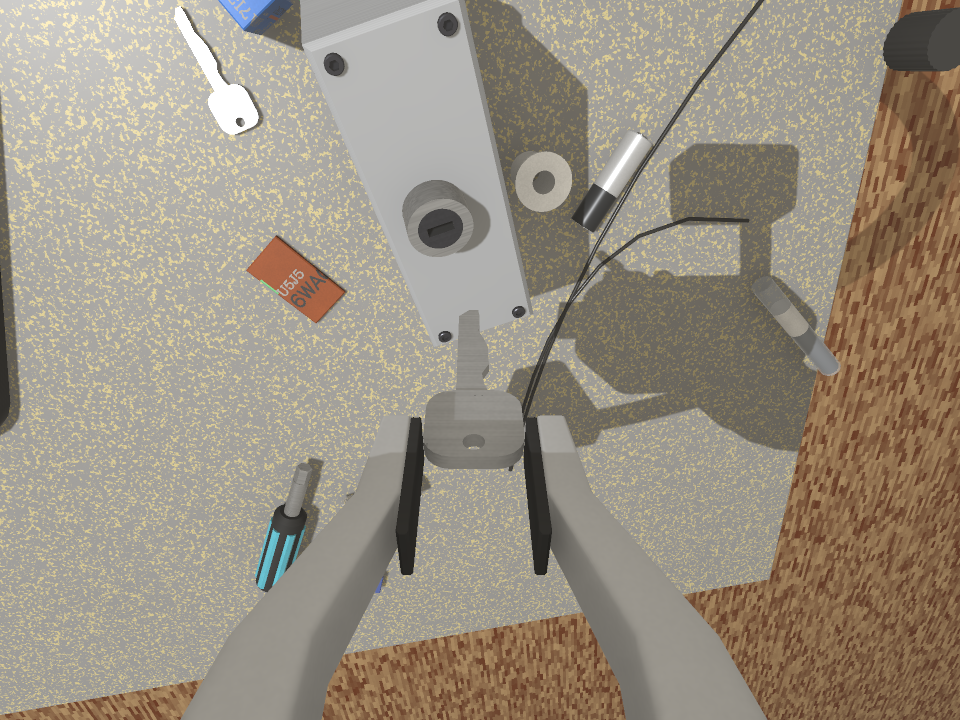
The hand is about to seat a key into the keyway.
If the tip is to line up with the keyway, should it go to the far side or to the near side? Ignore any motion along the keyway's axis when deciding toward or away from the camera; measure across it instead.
Near side

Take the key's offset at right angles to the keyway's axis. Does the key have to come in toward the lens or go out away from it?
in

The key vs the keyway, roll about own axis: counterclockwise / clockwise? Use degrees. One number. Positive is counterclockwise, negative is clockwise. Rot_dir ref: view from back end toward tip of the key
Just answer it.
-15

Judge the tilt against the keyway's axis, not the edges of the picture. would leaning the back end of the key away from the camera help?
yes

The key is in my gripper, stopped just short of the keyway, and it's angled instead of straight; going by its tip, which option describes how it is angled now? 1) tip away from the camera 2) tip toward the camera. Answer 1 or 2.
1

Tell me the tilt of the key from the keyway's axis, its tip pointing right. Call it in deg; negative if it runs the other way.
9

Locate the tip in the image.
(473, 313)

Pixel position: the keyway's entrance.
(440, 229)

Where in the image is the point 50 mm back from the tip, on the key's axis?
(473, 459)

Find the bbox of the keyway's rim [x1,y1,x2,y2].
[426, 220, 454, 237]

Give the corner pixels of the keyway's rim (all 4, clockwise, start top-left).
(426, 229), (452, 220), (454, 228), (429, 237)

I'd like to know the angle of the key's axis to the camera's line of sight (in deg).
31°

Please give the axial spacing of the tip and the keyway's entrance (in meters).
0.0357 m

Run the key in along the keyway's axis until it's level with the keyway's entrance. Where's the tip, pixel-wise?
(447, 233)

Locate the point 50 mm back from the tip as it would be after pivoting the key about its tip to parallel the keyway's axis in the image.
(531, 486)
